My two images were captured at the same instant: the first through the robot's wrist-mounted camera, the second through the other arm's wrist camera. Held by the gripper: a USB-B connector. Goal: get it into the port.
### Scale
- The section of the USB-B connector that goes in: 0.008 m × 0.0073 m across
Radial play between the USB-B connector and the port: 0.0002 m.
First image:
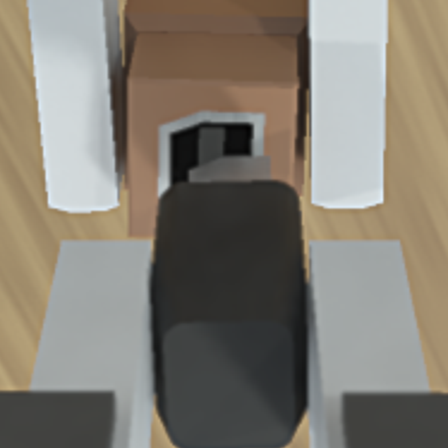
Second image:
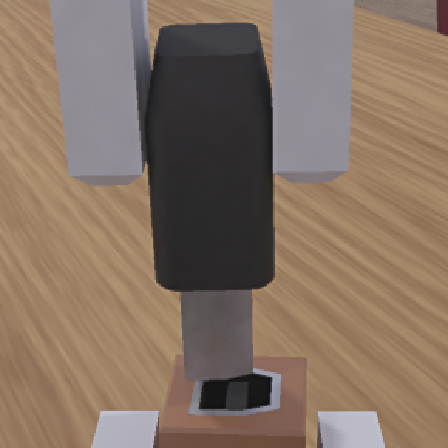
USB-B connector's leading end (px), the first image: [230, 196]
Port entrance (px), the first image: [210, 163]
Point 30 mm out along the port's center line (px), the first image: [198, 319]
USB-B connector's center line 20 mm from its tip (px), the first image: [230, 297]
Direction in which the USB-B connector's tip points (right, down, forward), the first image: [0.05, -0.43, 0.90]
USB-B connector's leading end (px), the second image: [219, 362]
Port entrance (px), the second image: [236, 390]
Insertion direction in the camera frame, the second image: [0.02, 0.83, 0.55]
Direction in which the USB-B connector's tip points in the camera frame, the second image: [0.03, 0.83, 0.56]
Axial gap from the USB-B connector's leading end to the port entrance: 2 mm
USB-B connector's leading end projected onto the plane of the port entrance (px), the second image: [220, 379]
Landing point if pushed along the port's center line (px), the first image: [231, 187]
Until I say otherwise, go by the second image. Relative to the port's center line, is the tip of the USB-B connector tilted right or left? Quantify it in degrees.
1.0° right
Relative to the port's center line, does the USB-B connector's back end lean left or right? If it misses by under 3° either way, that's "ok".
ok
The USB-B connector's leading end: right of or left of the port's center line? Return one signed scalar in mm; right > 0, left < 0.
-2
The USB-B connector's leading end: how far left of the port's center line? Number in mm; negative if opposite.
2
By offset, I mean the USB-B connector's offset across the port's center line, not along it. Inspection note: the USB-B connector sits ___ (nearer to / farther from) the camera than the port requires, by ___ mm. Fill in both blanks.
Farther from, 2 mm
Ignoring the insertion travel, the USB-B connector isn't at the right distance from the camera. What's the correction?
Bring it closer to the camera.
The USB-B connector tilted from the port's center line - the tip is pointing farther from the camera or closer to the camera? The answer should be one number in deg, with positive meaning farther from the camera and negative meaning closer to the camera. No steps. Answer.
0.5
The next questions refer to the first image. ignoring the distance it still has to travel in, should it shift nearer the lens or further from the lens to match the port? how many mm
nearer the lens, 2 mm
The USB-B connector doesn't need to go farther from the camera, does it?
No, it doesn't.
